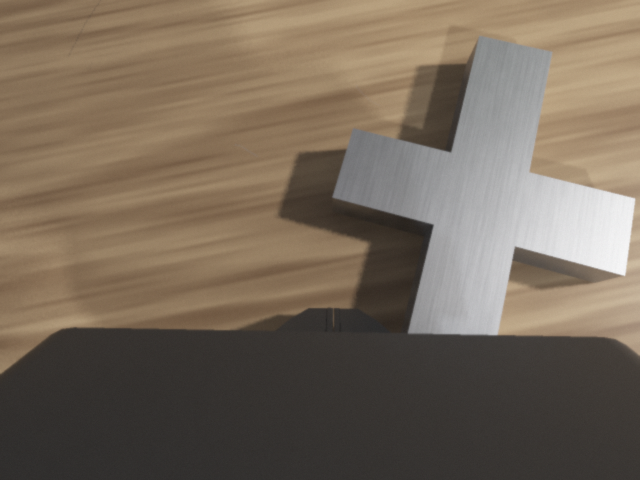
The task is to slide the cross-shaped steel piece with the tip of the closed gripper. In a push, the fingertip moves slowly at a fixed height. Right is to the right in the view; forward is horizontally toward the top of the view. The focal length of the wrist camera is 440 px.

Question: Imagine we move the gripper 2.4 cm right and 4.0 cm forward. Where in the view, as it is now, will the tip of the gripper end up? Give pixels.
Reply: [406, 190]

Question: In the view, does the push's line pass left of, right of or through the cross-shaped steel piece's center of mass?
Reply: Left of it

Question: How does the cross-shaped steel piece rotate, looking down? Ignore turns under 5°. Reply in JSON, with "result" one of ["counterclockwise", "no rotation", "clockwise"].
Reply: {"result": "clockwise"}

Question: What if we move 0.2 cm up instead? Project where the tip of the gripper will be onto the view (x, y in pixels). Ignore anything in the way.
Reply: [333, 318]
